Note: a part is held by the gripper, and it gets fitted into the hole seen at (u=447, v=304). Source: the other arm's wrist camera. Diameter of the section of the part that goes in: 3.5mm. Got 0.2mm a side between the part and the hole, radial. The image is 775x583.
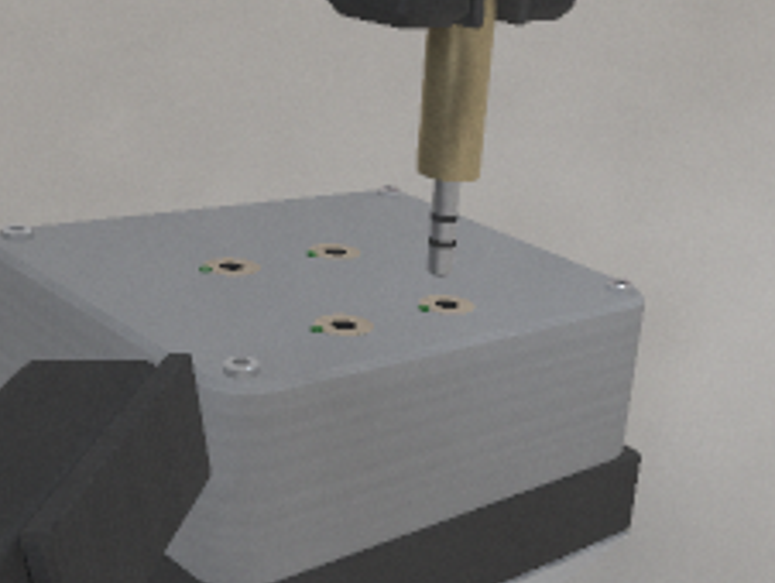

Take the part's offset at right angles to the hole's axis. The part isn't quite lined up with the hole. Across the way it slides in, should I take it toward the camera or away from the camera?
away

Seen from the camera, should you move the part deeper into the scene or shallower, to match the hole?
Deeper

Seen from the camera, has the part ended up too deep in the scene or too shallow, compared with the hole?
Too shallow

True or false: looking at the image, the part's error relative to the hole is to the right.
False
